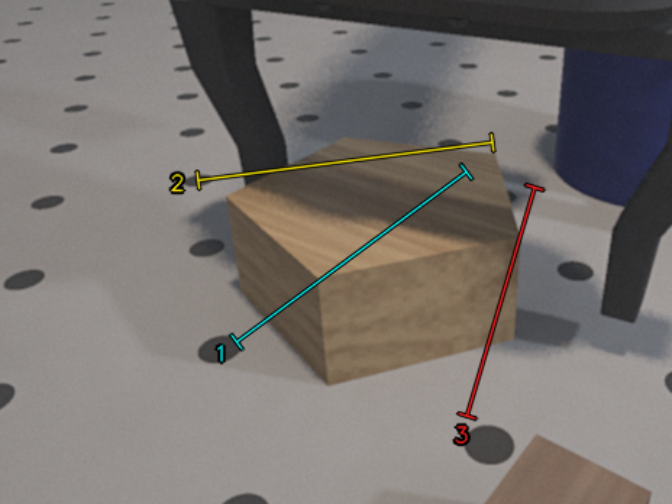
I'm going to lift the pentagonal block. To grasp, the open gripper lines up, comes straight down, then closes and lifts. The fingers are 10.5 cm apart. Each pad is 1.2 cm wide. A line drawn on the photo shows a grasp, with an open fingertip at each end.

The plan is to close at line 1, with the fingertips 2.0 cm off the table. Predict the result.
It's held firmly, and lifts cleanly.
